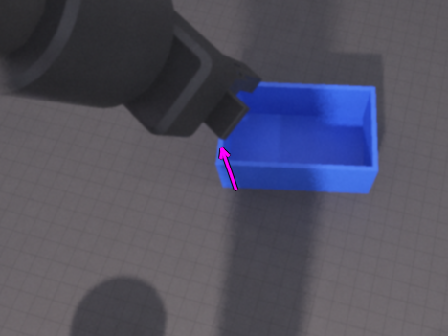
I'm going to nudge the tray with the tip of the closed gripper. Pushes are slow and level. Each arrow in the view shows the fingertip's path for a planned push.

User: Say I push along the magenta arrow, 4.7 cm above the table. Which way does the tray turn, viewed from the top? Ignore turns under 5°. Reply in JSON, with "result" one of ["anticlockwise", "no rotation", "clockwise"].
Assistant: {"result": "clockwise"}
